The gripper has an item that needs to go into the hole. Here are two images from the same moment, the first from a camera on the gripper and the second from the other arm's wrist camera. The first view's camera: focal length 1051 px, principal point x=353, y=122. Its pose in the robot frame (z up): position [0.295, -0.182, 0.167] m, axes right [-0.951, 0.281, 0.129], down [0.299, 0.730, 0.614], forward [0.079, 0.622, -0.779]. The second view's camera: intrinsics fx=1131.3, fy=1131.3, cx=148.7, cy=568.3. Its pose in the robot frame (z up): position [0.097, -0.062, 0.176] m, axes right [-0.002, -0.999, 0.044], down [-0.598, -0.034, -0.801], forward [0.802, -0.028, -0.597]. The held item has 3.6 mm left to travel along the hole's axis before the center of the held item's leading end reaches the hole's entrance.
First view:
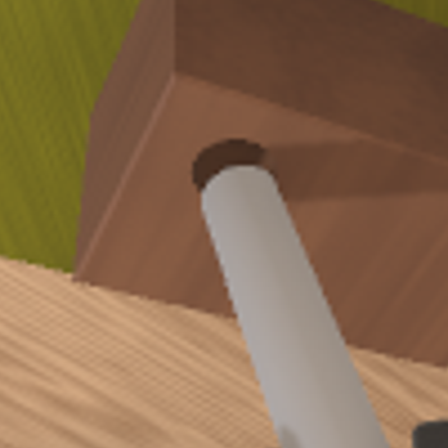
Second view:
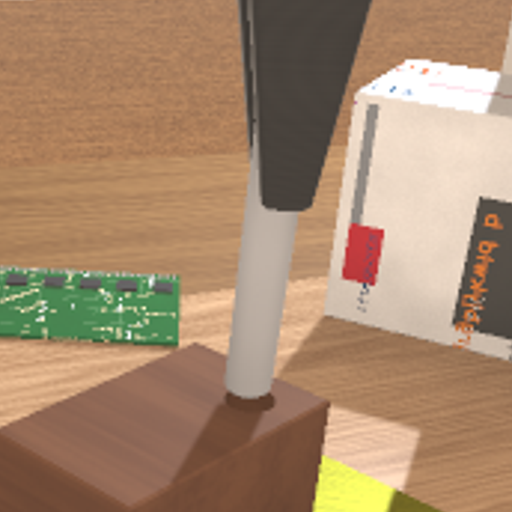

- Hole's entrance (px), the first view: x=234, y=172
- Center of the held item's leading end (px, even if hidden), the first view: x=237, y=193
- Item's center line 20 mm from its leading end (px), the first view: x=274, y=291
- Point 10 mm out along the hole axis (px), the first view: x=237, y=221
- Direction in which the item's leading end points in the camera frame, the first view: [-0.31, -0.54, 0.78]
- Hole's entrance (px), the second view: x=250, y=399
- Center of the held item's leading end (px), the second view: x=247, y=385
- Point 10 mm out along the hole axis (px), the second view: x=254, y=359
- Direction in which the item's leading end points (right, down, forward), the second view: [-0.04, 0.67, 0.74]
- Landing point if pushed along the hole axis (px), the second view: x=246, y=399
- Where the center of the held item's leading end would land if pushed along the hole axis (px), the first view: x=236, y=176
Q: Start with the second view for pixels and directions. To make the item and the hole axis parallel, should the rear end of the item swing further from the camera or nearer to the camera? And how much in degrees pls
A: Further, 11 degrees
